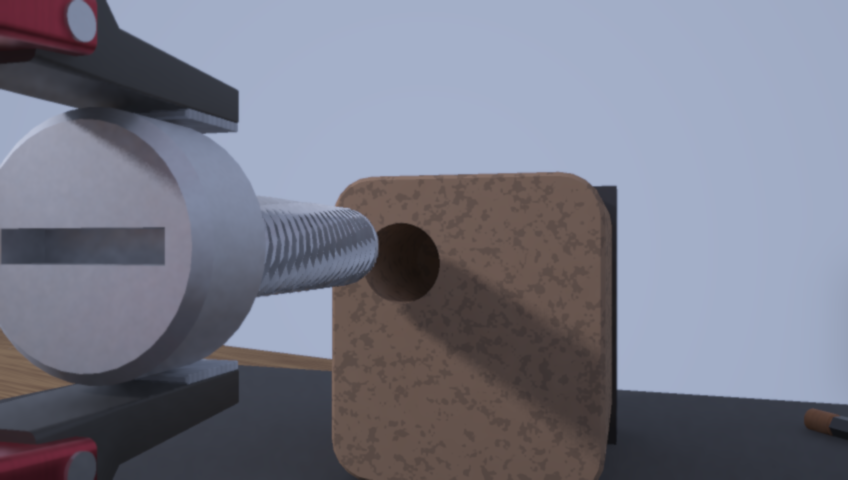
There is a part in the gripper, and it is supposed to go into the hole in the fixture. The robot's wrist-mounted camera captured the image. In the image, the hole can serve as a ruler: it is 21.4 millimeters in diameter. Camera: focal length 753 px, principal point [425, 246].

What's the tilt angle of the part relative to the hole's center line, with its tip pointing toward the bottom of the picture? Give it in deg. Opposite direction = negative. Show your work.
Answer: Tip at [343, 246]
50 mm back along its center line: [244, 246]
If it were straight, that would be at [246, 245]
The difference has a component of 1.4 px toward the bottom of the picture
At about 5.29 px/mm, that's 1.4 / 5.29 = 0.3 mm
Its back end leans asin(0.3 / 50) = 0° that way
Answer: 0

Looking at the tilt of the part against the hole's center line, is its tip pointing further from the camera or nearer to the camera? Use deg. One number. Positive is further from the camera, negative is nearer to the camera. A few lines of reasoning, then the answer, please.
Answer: If it were straight, the part would be seen about 21° from end-on
It's seen about 22° from end-on
Its back end leans 22 - 21 = 1° further from the camera, so its tip points nearer to the camera
Answer: -1

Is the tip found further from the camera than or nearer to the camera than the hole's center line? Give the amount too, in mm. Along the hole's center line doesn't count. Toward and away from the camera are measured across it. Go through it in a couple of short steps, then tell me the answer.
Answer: Tip at [343, 246], hole at [400, 263]
Gap along the axis ≈ 12.6 mm
Pushed straight in, it lands at [360, 246]
Its miss has a component of 39.9 px further from the camera
Scale that way ≈ 3.56 px/mm
Offset = 39.9 / 3.56 = 11.2 mm
Answer: Further, 11.2 mm

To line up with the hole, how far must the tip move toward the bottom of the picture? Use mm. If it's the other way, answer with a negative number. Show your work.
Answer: Tip at [343, 246], hole at [400, 263]
Gap along the axis ≈ 12.6 mm
Pushed straight in, it lands at [360, 246]
Its miss has a component of 17.1 px toward the top of the picture
Scale that way ≈ 3.74 px/mm
Offset = 17.1 / 3.74 = 4.6 mm
Answer: 4.6
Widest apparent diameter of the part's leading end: 71 px
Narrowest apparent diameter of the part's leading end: 66 px
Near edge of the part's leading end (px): [377, 245]
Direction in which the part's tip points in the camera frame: [0.27, 0.00, 0.96]
